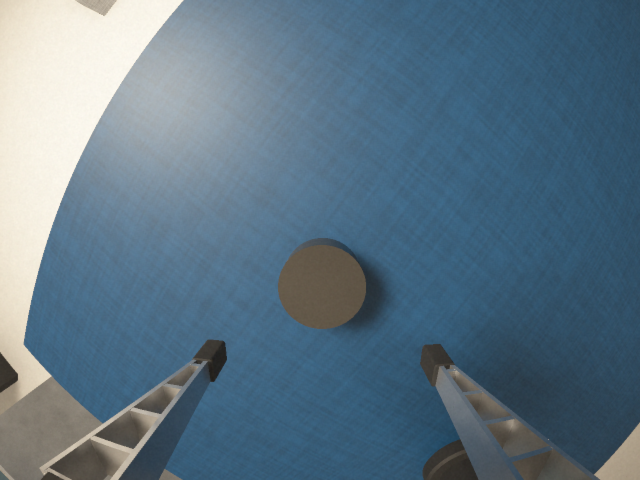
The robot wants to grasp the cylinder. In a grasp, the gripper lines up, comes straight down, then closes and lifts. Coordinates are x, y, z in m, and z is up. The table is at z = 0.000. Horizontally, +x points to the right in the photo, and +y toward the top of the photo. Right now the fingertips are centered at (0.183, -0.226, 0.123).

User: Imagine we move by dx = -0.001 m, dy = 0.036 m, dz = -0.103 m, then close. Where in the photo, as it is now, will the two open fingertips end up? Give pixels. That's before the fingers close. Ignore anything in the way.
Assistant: (264, 235) and (382, 237)

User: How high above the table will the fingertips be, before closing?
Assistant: 0.020 m

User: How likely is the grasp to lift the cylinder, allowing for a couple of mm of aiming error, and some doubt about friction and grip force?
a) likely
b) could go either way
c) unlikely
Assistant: c
